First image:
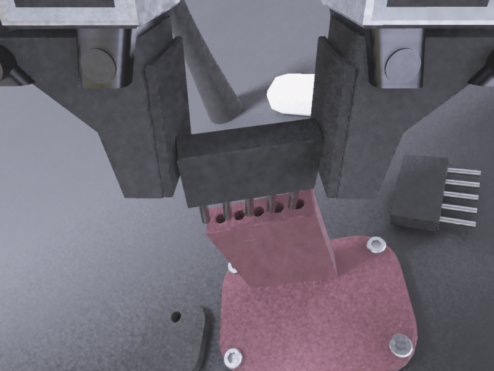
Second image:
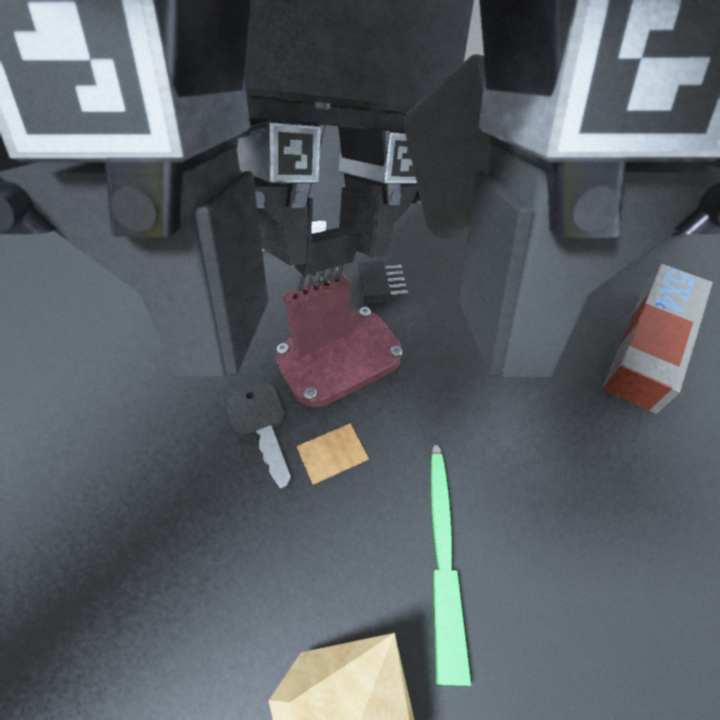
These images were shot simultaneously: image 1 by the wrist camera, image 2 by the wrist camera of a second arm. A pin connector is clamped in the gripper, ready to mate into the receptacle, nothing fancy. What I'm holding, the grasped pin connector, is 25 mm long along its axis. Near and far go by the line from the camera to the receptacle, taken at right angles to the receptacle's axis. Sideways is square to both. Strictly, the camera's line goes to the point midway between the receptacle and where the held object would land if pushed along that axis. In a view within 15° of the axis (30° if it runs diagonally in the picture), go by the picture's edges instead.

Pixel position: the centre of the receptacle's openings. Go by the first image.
[258, 210]
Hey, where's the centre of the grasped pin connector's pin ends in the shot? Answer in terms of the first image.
[249, 213]
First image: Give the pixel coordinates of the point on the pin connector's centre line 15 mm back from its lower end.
[249, 171]
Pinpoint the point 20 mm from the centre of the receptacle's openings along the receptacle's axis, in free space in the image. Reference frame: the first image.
[229, 159]
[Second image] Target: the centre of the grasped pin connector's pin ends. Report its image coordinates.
[319, 284]
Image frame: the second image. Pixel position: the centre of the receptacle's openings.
[316, 287]
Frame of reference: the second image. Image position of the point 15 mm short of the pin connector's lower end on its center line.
[327, 254]
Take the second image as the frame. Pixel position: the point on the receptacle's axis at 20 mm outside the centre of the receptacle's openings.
[312, 251]
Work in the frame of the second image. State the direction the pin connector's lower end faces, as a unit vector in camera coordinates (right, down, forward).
[-0.28, 0.68, 0.68]
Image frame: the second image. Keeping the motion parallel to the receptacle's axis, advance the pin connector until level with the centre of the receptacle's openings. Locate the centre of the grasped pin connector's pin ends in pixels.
[320, 293]
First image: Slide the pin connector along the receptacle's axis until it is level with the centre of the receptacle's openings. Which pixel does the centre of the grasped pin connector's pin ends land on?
[256, 225]
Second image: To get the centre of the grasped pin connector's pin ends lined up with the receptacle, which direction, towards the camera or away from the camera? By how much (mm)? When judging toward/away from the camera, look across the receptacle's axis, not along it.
4.1 mm away
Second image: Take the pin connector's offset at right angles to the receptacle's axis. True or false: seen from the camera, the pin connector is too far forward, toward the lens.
True
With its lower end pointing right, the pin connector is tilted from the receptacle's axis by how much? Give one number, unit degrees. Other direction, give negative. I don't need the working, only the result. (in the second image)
-17
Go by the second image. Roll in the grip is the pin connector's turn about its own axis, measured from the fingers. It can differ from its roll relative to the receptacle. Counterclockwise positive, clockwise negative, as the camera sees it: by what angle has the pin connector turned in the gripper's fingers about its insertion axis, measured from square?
11°
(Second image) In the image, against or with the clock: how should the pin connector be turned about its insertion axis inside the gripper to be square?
with the clock
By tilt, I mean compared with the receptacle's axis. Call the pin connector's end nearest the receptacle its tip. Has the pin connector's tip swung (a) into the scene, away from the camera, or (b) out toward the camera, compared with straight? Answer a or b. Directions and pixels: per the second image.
b
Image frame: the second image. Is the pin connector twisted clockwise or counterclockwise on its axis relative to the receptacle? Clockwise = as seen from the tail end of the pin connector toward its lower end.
Counterclockwise
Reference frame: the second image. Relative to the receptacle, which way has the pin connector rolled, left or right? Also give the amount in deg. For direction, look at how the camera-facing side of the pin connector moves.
11 deg right
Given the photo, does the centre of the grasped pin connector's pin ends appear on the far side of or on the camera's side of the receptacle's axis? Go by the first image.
Camera's side
